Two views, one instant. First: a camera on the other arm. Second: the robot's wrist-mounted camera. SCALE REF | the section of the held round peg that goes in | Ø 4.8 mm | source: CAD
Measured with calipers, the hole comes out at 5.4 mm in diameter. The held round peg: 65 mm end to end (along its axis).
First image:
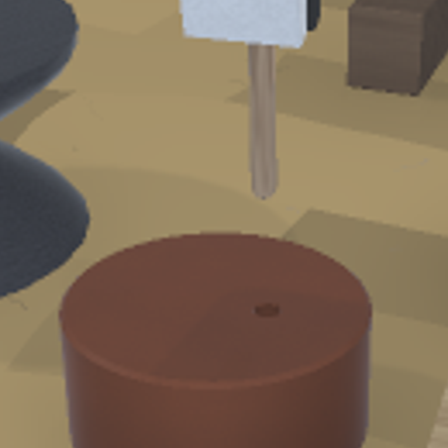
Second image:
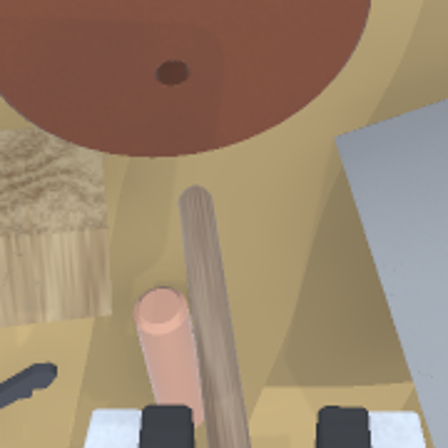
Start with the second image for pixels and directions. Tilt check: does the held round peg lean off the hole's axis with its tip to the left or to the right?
right

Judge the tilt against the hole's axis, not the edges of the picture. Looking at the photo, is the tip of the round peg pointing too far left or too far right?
It's pointing too far right.

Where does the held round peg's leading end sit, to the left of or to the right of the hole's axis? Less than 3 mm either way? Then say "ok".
ok
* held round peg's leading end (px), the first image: [264, 197]
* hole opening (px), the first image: [267, 309]
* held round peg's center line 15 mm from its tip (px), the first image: [263, 123]
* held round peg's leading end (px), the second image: [193, 190]
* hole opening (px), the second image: [172, 73]
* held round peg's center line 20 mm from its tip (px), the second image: [211, 314]
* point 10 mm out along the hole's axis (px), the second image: [180, 119]
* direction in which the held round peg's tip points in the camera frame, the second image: [-0.15, -0.63, 0.76]
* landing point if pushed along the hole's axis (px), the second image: [173, 71]
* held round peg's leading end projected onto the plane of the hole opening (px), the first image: [264, 309]

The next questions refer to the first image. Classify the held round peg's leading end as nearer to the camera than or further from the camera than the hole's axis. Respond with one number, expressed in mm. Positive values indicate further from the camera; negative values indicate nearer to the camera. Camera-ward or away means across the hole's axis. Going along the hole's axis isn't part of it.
0
